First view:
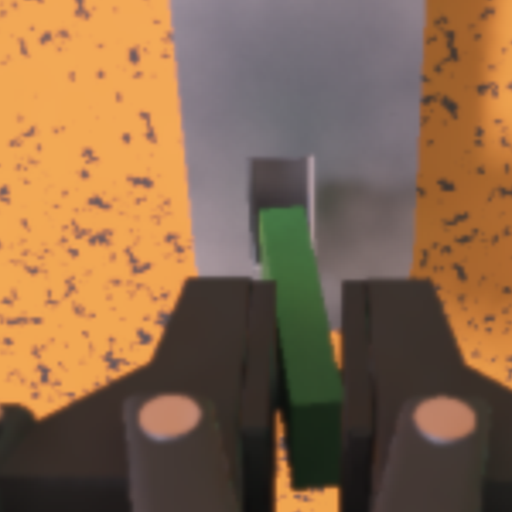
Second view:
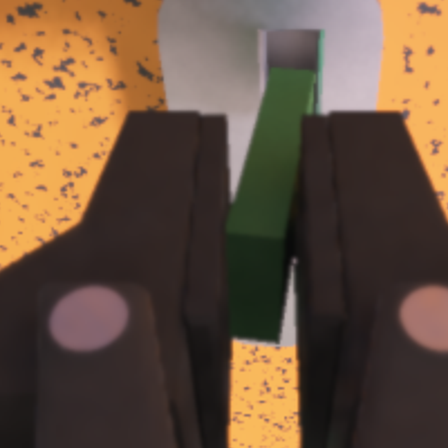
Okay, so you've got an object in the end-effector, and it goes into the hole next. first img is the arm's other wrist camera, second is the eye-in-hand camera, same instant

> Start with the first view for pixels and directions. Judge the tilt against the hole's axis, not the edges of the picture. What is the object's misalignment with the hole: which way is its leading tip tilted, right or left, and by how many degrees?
Left, 7 degrees
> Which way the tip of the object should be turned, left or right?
It should be turned to the right.
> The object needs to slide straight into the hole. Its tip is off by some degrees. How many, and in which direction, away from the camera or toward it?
6 degrees, toward the camera.
